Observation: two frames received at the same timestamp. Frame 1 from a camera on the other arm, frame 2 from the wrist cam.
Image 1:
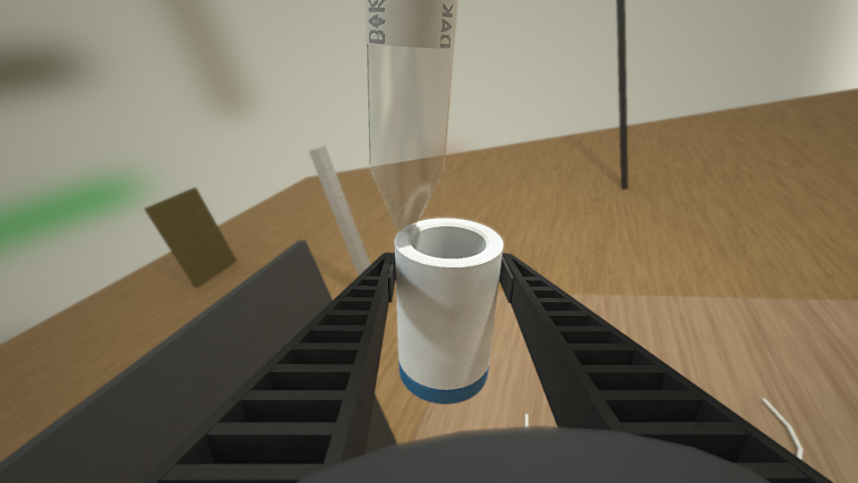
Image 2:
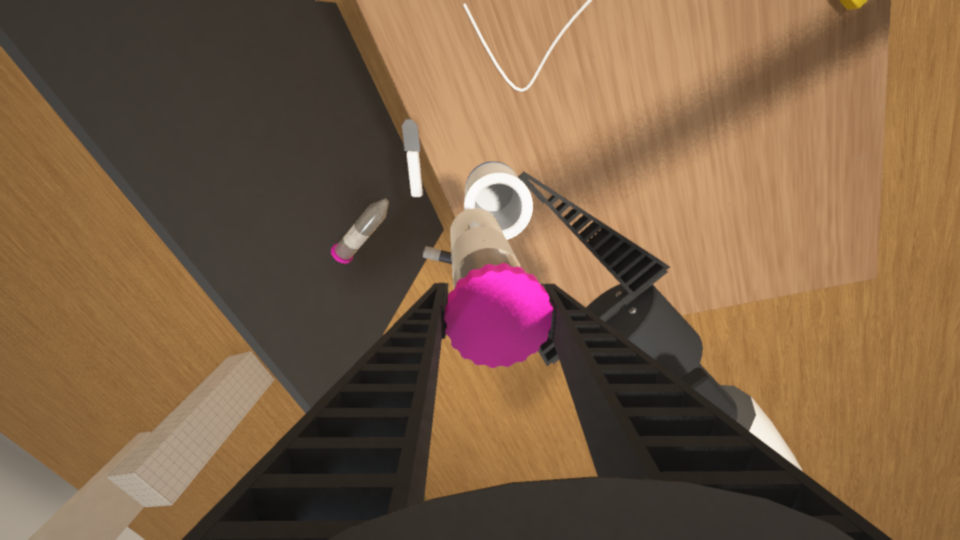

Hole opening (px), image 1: [448, 239]
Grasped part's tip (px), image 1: [405, 227]
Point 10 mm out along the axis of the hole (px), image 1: [449, 216]
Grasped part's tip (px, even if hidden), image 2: [472, 221]
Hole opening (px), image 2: [498, 208]
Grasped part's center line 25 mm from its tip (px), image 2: [475, 232]
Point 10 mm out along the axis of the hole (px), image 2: [499, 211]
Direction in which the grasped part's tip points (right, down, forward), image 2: [-0.09, -0.35, 0.93]
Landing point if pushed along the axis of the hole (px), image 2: [472, 221]
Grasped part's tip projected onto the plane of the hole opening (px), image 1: [405, 232]
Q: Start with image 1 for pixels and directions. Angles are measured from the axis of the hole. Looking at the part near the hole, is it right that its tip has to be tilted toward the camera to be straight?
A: Yes
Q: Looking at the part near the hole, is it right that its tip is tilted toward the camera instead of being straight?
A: No
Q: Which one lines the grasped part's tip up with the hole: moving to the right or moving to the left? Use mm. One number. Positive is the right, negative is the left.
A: 17.9
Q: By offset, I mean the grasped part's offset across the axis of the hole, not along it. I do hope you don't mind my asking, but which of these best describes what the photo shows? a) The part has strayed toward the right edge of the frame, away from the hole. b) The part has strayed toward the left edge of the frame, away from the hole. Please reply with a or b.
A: b
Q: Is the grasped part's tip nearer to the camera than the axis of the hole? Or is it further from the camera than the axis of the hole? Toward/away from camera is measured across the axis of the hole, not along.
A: Further
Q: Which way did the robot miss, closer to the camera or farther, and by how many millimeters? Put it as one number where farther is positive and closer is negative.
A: +5.8 mm
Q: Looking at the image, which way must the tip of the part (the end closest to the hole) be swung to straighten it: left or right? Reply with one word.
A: right
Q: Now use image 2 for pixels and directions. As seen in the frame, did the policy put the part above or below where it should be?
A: Below
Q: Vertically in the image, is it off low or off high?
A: Low
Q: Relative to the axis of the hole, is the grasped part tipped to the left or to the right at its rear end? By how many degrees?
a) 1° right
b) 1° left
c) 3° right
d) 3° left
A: c
